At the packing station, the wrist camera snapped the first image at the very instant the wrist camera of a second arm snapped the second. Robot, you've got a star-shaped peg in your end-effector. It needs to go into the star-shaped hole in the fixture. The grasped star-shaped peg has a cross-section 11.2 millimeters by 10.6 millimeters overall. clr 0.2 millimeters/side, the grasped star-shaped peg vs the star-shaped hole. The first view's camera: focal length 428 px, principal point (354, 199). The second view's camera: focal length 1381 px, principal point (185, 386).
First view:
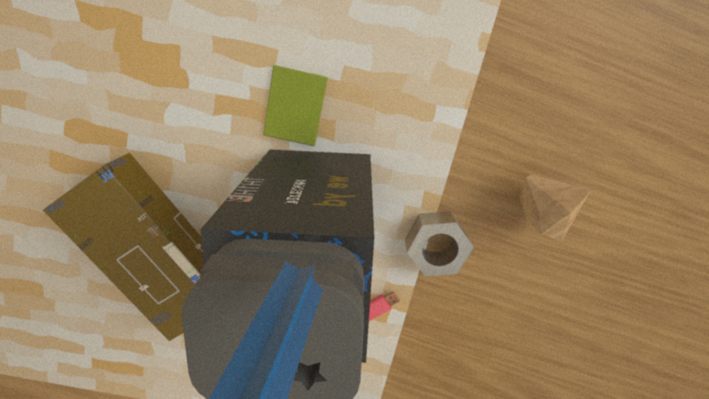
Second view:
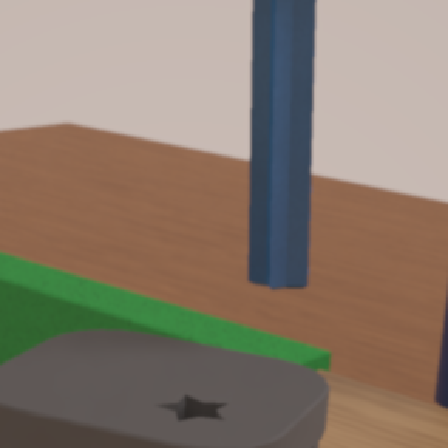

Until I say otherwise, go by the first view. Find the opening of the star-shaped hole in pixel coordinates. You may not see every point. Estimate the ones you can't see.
(307, 374)
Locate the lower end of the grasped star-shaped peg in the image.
(300, 279)
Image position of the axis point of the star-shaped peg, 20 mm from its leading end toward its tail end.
(278, 329)
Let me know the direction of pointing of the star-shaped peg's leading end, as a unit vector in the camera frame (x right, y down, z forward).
[0.10, -0.31, 0.95]
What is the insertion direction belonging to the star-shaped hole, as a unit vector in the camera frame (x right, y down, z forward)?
[0.02, -0.35, 0.94]
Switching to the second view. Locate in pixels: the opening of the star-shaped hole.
(194, 408)
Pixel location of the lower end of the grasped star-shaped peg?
(281, 285)
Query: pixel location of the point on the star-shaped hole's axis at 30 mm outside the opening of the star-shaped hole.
(206, 218)
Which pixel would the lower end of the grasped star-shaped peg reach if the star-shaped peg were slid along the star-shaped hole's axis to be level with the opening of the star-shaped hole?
(276, 342)
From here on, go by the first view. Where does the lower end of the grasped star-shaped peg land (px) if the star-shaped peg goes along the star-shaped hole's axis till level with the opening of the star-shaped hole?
(306, 258)
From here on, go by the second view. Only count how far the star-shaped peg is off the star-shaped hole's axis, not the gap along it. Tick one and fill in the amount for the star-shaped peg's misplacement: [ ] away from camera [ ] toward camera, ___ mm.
Away from camera, 36.6 mm
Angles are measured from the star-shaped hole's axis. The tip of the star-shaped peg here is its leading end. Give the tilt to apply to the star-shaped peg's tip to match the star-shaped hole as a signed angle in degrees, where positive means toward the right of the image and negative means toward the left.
-3°
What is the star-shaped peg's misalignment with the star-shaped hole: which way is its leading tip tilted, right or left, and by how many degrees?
Right, 3 degrees
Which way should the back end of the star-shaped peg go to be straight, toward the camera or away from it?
Toward the camera, by 4°.
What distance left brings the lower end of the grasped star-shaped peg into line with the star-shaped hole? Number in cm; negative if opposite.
1.27
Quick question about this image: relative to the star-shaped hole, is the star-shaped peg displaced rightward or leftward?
It's displaced rightward.
